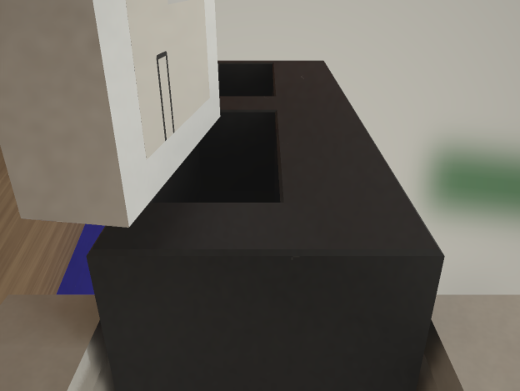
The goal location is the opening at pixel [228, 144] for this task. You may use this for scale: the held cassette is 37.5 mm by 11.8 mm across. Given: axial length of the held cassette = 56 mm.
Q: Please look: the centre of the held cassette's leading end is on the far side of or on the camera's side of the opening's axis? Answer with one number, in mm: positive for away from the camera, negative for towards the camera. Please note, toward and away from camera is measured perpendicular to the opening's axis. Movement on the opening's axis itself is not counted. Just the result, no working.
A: -15.8
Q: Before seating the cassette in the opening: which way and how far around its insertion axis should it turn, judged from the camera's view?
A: counterclockwise 9°
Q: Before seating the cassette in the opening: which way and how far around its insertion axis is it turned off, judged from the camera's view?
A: clockwise 9°
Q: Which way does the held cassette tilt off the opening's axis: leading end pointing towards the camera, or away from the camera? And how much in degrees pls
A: 0°
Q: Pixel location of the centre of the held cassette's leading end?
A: (146, 155)
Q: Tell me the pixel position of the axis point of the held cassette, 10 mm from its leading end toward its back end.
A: (136, 83)
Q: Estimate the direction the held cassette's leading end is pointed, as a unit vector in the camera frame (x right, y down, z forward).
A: [0.00, 0.89, 0.45]
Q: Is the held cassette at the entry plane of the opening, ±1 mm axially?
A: no
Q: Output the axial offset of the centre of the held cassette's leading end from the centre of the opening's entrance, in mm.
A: 5.1
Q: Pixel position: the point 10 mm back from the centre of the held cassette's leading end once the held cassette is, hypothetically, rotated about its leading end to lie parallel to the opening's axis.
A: (136, 83)
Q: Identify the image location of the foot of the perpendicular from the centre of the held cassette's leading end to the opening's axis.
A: (226, 117)
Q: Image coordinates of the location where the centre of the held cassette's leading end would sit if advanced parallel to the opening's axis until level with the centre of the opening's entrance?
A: (150, 188)
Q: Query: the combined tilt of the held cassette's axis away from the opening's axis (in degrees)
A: 0
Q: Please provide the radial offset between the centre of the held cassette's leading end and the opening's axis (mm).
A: 20.3
